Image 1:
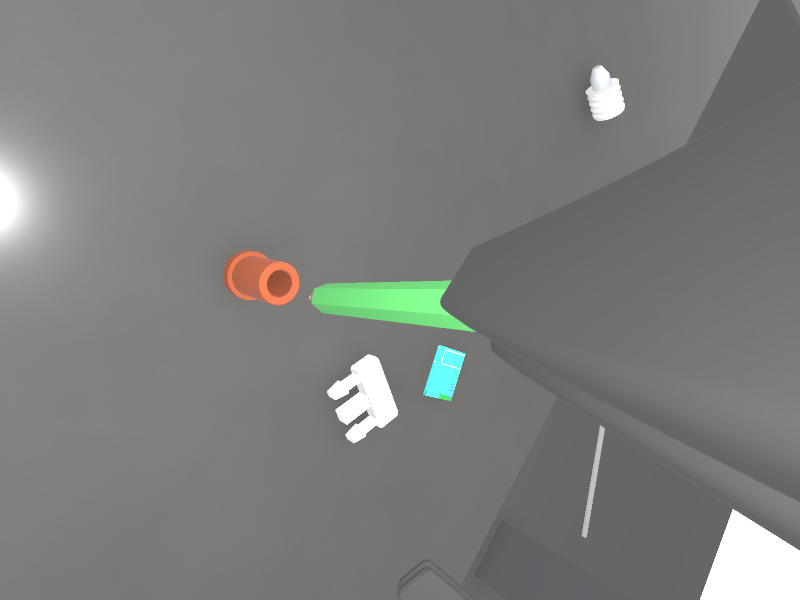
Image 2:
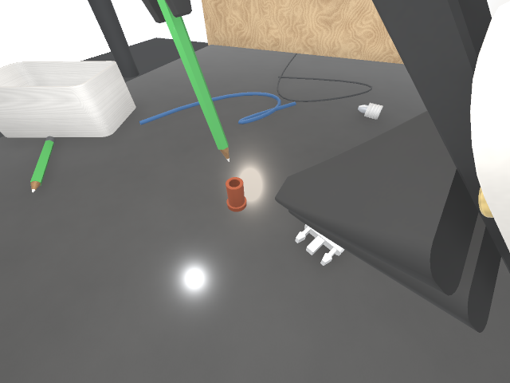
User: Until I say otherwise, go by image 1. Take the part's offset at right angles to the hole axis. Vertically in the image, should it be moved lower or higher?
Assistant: Higher
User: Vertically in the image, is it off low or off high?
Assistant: Low
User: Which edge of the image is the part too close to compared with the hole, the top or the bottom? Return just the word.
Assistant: bottom
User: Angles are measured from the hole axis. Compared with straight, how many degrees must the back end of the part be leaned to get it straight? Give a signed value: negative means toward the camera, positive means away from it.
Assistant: +13°
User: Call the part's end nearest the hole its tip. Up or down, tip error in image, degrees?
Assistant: Down 4°
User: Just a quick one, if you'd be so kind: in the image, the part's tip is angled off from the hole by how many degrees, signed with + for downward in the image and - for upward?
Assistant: +4°
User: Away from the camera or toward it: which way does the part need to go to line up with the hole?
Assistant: away
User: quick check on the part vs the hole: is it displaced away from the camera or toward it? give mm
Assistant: toward the camera, 2.1 mm
